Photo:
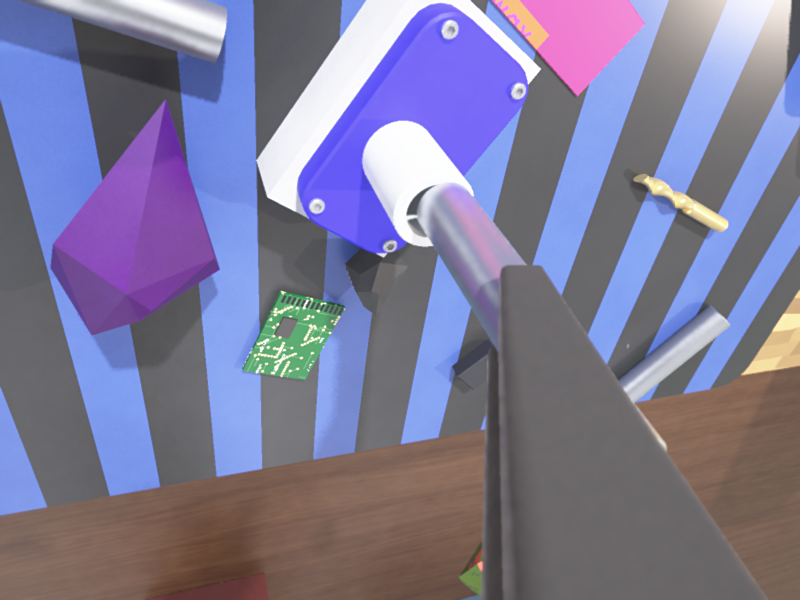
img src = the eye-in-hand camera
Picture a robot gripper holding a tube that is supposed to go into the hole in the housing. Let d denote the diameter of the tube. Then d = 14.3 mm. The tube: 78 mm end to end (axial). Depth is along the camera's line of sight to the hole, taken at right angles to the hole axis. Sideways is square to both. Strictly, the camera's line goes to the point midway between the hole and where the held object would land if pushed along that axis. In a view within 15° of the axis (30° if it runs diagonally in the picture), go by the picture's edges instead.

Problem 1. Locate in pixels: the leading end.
[444, 208]

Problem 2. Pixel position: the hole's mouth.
[434, 211]

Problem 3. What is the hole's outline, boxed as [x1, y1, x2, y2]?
[405, 184, 463, 237]

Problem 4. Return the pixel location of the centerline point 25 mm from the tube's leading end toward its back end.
[485, 267]

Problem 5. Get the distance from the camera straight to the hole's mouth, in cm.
15.4 cm

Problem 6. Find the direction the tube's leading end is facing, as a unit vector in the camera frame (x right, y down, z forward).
[-0.31, -0.62, 0.72]

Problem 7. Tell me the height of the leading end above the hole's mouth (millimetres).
1 mm

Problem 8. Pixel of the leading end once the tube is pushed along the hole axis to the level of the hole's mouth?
[443, 205]

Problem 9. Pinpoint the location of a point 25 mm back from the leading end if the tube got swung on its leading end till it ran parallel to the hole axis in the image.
[485, 267]

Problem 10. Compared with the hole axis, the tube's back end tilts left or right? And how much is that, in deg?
0 deg
